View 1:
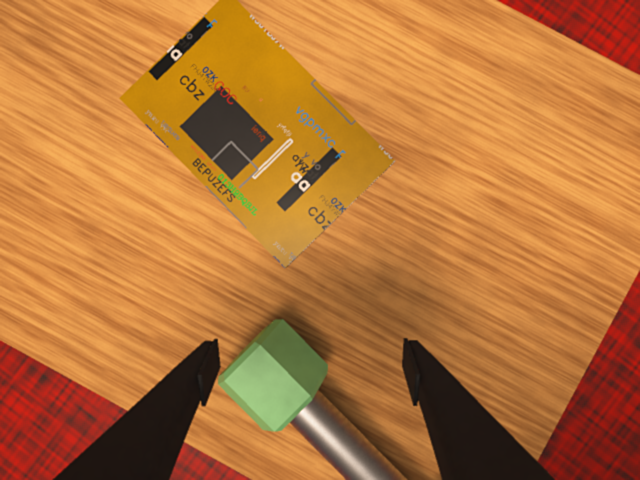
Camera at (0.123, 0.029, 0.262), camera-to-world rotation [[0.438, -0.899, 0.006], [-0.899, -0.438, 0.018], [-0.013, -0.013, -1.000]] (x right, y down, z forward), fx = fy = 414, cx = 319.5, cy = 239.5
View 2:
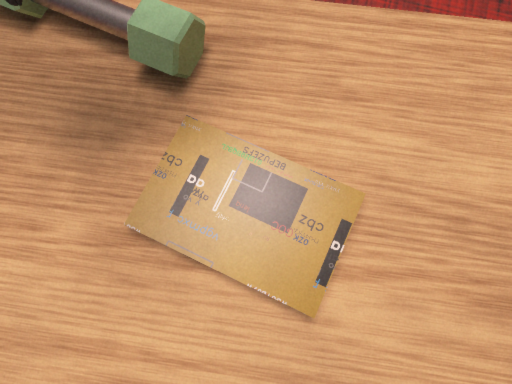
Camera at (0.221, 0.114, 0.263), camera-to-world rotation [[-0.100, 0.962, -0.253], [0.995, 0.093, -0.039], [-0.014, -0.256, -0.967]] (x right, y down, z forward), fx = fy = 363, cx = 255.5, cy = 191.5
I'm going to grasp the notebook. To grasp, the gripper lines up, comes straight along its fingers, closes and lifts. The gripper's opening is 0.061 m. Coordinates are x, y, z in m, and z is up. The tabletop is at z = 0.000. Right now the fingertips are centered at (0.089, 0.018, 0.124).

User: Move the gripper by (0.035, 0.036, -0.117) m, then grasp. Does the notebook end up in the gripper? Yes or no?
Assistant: No

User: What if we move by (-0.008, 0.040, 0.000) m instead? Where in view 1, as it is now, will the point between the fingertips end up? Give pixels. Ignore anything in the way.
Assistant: (191, 321)

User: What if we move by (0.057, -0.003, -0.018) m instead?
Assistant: (385, 208)

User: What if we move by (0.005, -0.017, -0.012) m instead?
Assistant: (361, 353)

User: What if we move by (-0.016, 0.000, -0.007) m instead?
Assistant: (291, 388)

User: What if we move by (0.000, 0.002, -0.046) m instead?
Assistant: (311, 324)

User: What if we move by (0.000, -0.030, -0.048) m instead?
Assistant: (375, 354)

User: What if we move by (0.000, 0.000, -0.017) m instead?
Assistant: (312, 340)

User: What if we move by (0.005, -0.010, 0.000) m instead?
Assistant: (345, 353)
